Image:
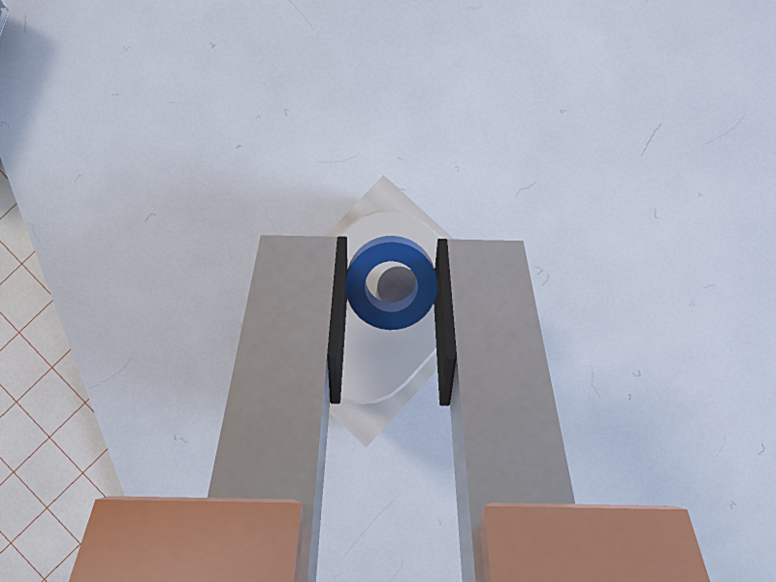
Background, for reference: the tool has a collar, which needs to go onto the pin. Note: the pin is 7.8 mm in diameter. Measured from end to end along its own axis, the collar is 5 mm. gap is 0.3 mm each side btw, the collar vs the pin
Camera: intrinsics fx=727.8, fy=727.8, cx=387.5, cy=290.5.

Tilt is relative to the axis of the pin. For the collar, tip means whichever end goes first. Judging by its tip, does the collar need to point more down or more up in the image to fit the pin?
down

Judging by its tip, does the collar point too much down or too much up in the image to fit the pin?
up

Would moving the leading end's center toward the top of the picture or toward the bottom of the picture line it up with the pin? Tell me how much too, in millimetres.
0.2 mm down

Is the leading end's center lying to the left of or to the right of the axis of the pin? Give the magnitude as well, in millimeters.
1.8 mm left

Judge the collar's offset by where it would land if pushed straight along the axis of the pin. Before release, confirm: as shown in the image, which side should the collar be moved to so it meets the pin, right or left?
Right
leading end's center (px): (391, 278)
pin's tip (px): (398, 287)
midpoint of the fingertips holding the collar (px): (391, 262)
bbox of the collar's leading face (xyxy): [347, 235, 434, 319]
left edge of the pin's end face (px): (377, 287)
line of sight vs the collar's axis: 16.0°
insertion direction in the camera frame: [-0.04, 0.11, 0.99]

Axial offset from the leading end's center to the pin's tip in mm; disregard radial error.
Unclear when looking along the axis: about 6 to 20 mm. A side view would settle it.
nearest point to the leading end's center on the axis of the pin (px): (402, 279)
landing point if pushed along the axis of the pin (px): (388, 286)
